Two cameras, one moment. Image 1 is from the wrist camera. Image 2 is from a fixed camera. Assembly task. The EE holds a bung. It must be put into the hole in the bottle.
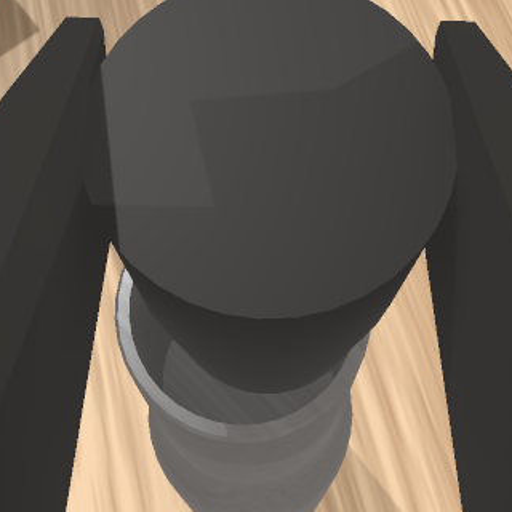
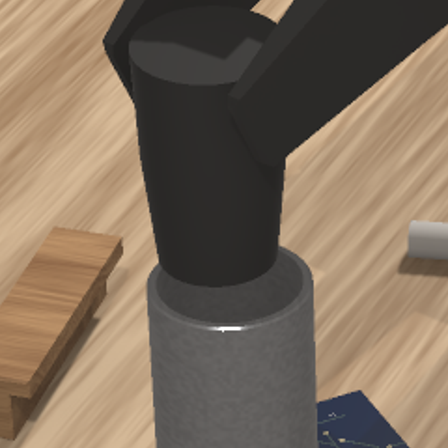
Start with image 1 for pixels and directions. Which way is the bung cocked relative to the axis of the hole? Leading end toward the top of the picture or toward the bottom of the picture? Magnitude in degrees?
0°
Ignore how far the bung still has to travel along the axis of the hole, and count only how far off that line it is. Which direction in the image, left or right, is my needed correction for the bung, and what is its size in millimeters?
Left, 2.6 mm
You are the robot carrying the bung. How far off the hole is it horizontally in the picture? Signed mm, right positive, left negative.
+2.6 mm
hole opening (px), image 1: (242, 302)
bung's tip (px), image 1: (266, 292)
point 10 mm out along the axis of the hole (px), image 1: (241, 276)
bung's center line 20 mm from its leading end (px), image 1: (266, 230)
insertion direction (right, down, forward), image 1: [0.02, 0.52, 0.85]
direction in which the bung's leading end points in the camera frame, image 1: [0.02, 0.52, 0.85]
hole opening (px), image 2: (229, 281)
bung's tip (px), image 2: (217, 254)
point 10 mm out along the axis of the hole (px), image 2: (227, 232)
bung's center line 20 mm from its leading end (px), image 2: (213, 154)
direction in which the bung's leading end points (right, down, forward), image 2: [0.03, 0.82, 0.57]
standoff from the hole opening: 4.6 mm
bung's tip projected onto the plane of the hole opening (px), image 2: (219, 276)
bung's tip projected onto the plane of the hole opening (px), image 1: (265, 304)
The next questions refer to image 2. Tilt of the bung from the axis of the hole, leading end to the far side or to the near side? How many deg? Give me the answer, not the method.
0°
